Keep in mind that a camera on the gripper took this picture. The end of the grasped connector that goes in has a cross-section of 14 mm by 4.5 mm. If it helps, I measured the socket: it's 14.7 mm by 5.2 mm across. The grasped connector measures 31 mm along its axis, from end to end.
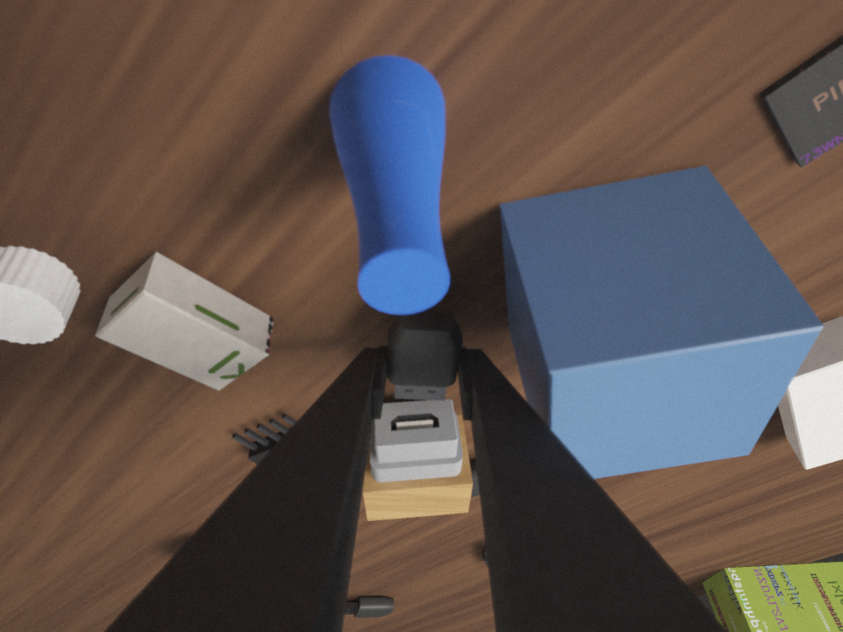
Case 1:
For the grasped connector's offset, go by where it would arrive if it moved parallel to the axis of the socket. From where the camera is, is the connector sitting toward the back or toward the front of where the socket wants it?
front
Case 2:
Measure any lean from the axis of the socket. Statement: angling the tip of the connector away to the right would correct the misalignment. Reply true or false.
true
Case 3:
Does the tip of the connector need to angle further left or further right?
Further right
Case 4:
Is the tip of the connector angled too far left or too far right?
Too far left
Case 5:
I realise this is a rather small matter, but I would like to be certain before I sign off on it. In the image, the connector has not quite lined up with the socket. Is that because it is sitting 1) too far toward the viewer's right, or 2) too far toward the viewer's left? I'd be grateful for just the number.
1
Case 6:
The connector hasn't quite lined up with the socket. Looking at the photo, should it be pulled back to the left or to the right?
It should be pulled back to the left.
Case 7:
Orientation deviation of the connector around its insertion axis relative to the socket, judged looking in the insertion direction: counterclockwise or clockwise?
clockwise
